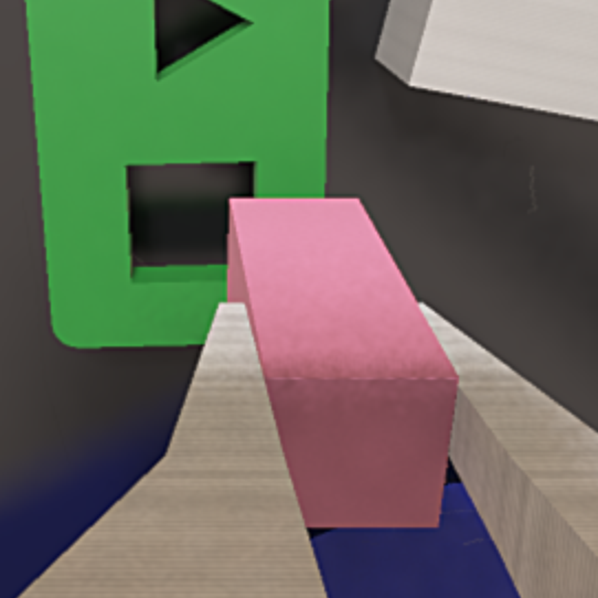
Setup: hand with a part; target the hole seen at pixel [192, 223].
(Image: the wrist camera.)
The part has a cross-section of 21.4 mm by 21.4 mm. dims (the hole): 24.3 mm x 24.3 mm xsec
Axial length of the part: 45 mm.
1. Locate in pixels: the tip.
x=290, y=254
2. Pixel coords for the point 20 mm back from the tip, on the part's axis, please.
x=312, y=324
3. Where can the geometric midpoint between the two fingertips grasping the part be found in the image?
x=318, y=324
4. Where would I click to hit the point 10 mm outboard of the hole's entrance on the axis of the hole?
x=194, y=248
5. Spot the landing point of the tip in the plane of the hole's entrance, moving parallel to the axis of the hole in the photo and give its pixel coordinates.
x=280, y=224
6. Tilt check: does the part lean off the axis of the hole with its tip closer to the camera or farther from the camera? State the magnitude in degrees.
3° closer
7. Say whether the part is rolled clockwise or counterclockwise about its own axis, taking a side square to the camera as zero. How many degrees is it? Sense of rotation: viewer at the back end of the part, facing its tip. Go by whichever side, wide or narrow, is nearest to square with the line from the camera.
19° clockwise
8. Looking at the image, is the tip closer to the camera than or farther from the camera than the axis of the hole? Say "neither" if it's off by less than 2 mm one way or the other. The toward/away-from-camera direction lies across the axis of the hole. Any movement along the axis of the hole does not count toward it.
farther
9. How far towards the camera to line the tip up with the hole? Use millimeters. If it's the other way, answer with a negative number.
+3.5
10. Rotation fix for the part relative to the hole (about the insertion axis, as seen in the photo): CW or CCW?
CCW
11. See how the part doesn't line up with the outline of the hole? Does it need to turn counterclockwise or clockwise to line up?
counterclockwise
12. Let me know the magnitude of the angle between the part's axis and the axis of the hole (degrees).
3
